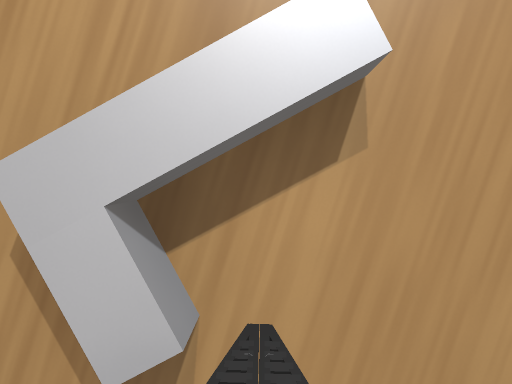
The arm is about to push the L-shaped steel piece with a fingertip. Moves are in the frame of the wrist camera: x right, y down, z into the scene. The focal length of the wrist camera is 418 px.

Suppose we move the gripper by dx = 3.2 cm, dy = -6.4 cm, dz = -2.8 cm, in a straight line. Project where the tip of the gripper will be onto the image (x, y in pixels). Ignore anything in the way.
(392, 111)

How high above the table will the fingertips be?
4.6 cm

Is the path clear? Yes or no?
Yes
